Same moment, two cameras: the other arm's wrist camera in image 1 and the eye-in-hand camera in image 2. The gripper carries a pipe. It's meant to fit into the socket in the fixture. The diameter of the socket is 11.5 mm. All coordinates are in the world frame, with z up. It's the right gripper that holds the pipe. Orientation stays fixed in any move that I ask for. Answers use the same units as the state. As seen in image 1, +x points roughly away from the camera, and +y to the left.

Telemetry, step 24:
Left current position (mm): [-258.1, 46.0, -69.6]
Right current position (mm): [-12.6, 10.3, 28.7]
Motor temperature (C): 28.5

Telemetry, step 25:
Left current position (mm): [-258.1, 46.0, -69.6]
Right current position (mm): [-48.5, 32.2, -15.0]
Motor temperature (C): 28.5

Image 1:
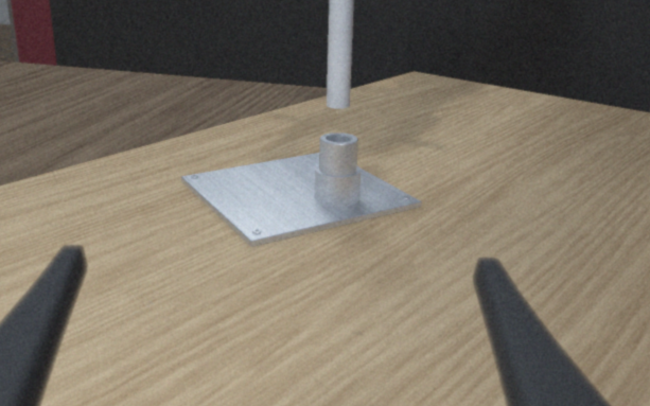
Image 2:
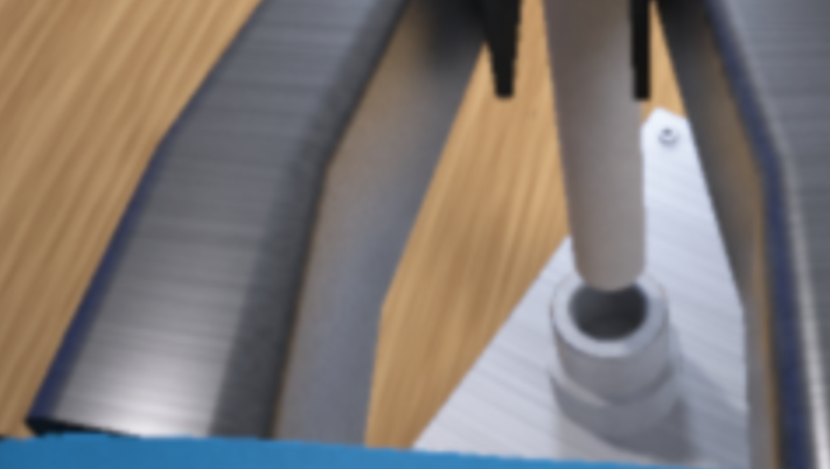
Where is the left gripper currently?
[-258.1, 46.0, -69.6]
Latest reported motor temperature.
28.5 C
